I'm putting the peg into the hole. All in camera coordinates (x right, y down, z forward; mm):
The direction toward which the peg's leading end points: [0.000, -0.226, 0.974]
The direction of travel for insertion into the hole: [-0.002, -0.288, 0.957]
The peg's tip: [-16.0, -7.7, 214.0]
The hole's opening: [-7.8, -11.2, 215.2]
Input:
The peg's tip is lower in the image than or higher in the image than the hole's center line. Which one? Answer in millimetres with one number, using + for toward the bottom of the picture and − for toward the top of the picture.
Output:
3.1
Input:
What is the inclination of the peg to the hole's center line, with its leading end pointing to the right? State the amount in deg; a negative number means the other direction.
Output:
0
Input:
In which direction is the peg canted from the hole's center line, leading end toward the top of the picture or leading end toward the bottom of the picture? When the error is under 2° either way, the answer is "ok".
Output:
down
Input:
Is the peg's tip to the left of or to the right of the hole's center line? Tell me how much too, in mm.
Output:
8.2 mm left
